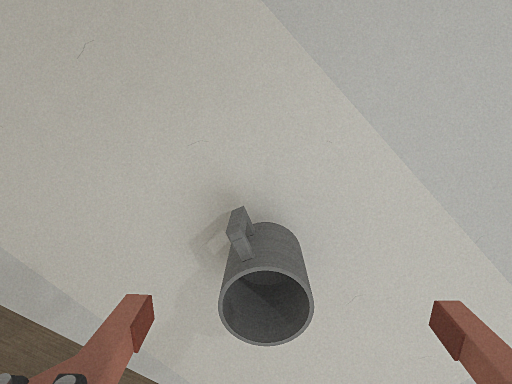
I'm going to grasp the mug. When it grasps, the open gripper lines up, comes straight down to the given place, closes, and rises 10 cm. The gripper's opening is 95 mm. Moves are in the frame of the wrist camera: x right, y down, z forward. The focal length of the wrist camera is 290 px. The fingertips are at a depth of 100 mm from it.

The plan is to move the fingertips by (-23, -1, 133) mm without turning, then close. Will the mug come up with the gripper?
Yes.

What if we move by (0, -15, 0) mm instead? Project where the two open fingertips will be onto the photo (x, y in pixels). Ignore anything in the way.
(153, 262) and (430, 267)

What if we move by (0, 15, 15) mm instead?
(166, 329) and (407, 335)

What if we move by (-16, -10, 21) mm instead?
(132, 262) and (360, 266)
